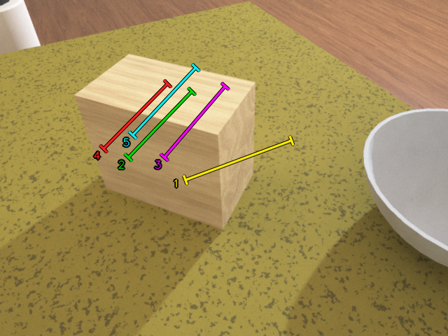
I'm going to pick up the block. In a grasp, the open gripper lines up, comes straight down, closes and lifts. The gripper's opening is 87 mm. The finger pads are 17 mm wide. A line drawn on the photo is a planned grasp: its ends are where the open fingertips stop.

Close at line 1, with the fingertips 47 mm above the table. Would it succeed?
No
